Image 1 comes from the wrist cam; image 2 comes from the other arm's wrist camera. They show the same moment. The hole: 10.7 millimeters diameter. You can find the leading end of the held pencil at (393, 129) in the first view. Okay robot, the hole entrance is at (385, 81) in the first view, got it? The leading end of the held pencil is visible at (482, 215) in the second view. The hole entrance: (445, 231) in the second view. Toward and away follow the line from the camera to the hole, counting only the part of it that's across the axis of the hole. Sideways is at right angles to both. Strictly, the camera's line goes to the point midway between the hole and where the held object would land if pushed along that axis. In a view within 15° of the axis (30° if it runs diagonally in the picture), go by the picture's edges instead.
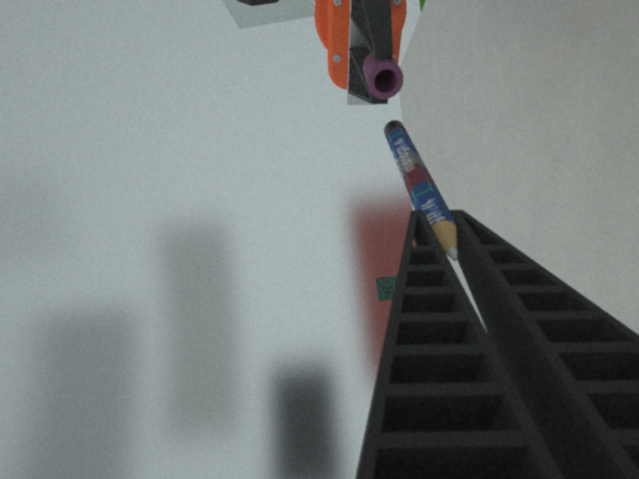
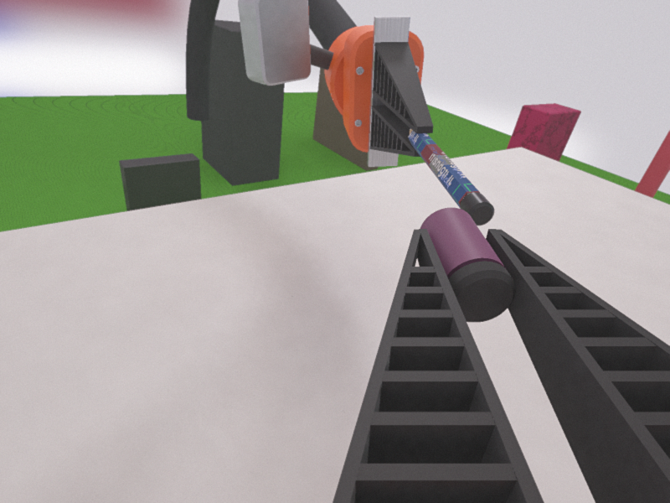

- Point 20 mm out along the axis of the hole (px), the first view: (391, 94)
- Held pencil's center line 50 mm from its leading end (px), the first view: (416, 178)
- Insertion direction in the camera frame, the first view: [0.01, -0.61, 0.79]
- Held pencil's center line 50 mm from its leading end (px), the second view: (437, 161)
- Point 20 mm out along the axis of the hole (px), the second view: (429, 200)
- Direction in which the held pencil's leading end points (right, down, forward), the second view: [0.10, 0.55, -0.83]
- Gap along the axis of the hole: 14.4 mm
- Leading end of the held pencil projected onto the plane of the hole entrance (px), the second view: (499, 238)
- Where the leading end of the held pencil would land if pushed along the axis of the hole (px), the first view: (389, 117)

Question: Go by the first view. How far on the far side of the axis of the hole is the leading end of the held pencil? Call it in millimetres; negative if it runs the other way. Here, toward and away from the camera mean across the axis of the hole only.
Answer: 16.9

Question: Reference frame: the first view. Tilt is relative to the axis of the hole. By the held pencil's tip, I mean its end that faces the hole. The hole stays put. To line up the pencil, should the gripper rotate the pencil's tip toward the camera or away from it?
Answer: Rotate the tip 2° toward the camera.

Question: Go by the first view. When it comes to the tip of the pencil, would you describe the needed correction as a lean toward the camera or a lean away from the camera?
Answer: Toward

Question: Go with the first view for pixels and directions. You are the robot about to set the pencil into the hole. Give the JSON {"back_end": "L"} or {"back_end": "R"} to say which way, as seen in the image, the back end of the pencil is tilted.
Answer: {"back_end": "R"}

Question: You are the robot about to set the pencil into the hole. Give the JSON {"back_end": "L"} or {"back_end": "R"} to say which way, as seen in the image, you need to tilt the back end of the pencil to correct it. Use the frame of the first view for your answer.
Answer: {"back_end": "L"}
